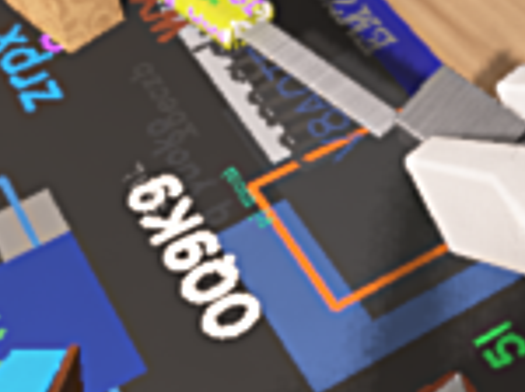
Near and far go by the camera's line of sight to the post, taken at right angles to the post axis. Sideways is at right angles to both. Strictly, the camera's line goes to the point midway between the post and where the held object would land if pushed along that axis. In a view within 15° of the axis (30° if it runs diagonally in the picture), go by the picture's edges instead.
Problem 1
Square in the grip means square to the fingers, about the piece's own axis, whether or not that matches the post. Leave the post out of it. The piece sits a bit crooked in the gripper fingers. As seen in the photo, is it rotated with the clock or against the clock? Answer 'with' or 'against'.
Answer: against

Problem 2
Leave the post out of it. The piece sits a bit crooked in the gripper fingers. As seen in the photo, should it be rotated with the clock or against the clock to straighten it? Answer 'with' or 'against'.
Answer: with

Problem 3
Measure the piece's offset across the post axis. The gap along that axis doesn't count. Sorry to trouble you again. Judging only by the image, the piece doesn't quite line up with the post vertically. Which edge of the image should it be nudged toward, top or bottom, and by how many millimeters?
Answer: Bottom, 7.4 mm

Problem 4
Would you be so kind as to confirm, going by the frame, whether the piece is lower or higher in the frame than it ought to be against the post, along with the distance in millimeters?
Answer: Higher, 7.4 mm

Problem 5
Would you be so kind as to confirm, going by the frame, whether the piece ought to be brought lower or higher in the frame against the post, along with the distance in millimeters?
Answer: Lower, 7.4 mm

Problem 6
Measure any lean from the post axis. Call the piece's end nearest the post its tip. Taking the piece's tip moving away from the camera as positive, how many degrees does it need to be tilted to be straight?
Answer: 8°

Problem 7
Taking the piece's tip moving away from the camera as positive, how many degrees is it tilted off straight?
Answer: -8°

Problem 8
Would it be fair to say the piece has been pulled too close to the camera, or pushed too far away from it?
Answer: pushed

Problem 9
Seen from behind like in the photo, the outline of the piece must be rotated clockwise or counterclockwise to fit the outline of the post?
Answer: clockwise
